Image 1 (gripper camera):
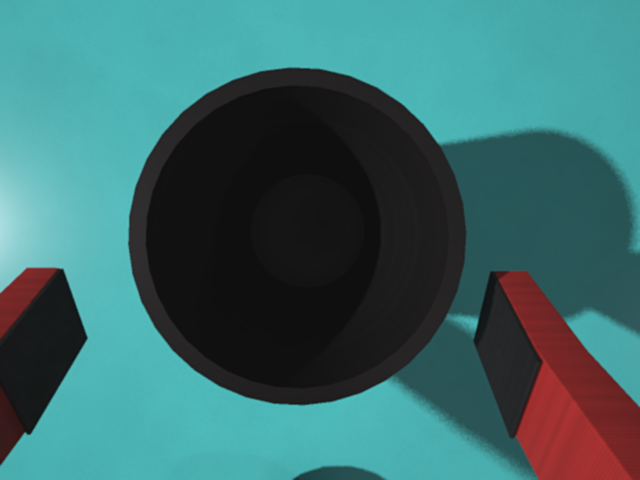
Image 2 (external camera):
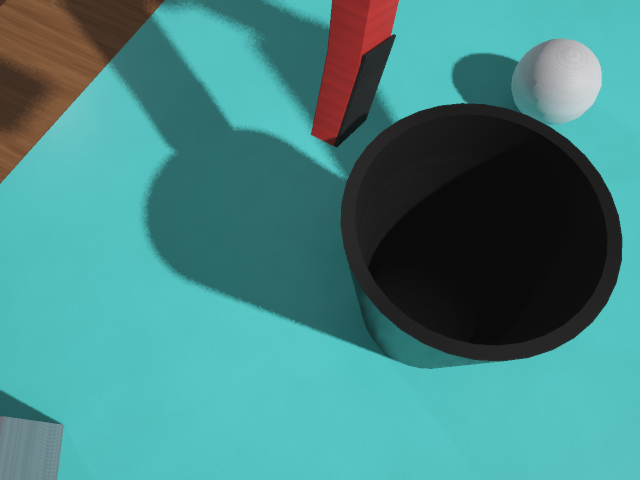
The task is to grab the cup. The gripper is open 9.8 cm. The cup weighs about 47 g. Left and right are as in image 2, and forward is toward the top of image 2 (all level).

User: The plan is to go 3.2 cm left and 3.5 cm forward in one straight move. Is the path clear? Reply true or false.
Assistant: false
